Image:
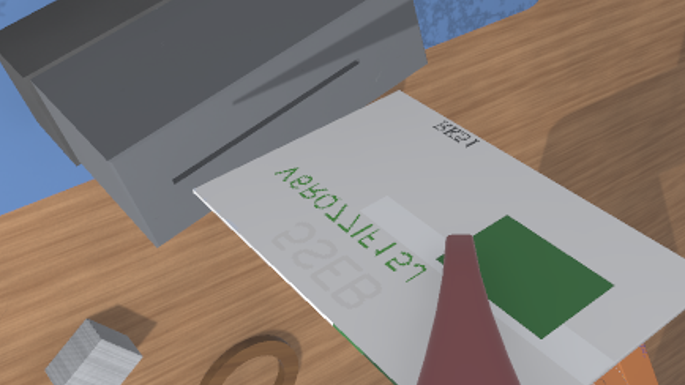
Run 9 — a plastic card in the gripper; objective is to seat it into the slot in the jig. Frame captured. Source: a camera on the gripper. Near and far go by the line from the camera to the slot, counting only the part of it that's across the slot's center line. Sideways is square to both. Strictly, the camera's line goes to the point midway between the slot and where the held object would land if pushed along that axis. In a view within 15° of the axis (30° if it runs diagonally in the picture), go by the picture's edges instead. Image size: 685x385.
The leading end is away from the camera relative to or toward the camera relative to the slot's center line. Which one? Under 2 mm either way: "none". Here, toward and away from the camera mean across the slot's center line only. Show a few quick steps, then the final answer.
Leading end at (302, 137), slot at (270, 118)
Gap along the axis ≈ 19.5 mm
Pushed straight in, it lands at (256, 103)
Its miss has a component of 20.0 px toward the camera
Scale that way ≈ 3.27 px/mm
Offset = 20.0 / 3.27 = 6.1 mm
Answer: toward
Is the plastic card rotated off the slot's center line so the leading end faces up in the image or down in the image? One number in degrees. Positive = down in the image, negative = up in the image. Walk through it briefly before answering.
Leading end at (302, 137)
50 mm back along its center line: (455, 250)
If it were straight, that would be at (455, 250)
The difference has a component of 0.0 px down in the image
At about 5.56 px/mm, that's 0.0 / 5.56 = 0.0 mm
Its tail end leans asin(0.0 / 50) = 0° that way
Answer: 0
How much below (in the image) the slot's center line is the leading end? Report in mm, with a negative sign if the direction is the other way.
-0.8
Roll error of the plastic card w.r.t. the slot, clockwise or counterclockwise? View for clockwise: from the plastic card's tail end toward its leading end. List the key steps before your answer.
Across its leading end, its midline runs from (198, 187) to (394, 93)
Matched to the slot, that would run from (204, 204) to (391, 77)
So it's rolled about 10° clockwise
Answer: clockwise
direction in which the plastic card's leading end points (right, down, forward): [-0.63, -0.39, 0.67]
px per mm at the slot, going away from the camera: 3.2
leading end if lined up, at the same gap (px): (316, 152)
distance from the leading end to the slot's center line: 6.2 mm
